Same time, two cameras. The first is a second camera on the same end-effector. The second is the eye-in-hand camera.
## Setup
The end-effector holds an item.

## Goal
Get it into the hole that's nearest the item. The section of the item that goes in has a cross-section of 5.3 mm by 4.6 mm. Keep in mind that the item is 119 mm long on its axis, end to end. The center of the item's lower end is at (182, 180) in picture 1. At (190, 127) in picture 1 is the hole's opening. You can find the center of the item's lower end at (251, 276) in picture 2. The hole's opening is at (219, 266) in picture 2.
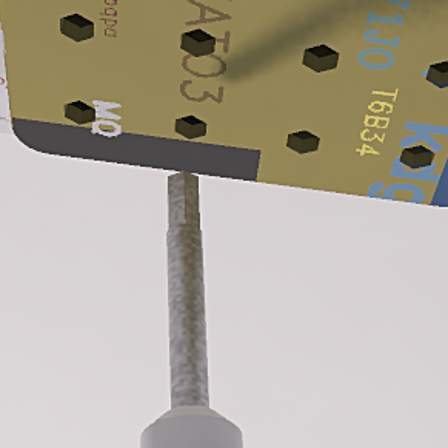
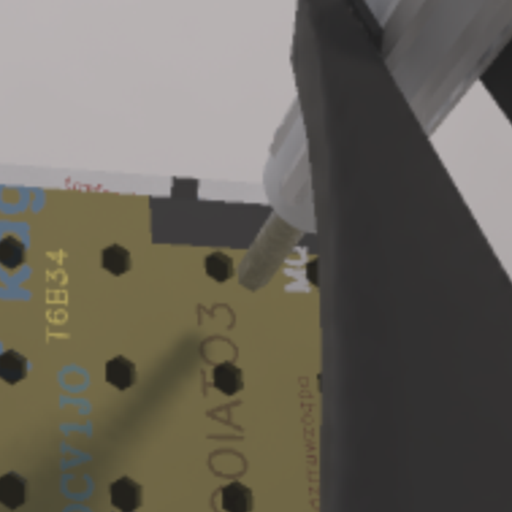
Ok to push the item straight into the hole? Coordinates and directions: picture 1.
Not yet. Tilt the item's rear end 10° left, pivoting on its tip. Move the item 0.62 cm to the far side. Then guide it straight in.
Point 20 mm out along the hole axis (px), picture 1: (172, 227)
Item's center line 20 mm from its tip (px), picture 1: (186, 291)
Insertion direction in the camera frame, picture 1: [0.17, -0.88, 0.45]
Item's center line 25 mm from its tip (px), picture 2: (285, 227)
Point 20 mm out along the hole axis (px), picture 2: (261, 230)
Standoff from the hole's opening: 1.56 cm
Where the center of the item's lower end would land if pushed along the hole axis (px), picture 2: (219, 302)
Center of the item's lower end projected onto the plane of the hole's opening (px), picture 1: (196, 101)

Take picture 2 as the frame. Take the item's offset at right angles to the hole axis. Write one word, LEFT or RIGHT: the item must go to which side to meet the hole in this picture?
RIGHT
